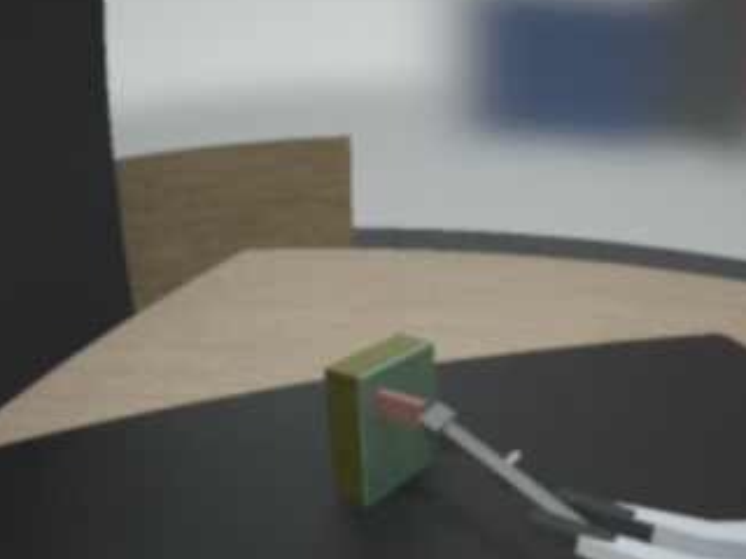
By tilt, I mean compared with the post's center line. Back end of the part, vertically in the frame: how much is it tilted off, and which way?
15°, down

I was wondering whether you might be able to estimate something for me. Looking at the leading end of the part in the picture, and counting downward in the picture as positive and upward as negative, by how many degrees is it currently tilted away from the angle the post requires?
-15°

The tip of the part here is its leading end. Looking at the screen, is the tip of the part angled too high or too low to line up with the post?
Too high

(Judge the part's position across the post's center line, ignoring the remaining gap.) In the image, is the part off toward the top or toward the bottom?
Bottom

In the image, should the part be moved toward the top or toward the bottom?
Top

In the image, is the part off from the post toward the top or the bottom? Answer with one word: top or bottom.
bottom

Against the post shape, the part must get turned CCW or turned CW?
CW

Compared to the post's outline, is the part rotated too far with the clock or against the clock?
against

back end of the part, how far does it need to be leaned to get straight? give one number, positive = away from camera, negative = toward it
+5°

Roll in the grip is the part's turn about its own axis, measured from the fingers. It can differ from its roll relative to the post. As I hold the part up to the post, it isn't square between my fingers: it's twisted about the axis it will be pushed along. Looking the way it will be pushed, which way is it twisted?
Counterclockwise

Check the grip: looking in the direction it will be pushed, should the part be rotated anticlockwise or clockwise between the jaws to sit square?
It should be rotated clockwise between the jaws.
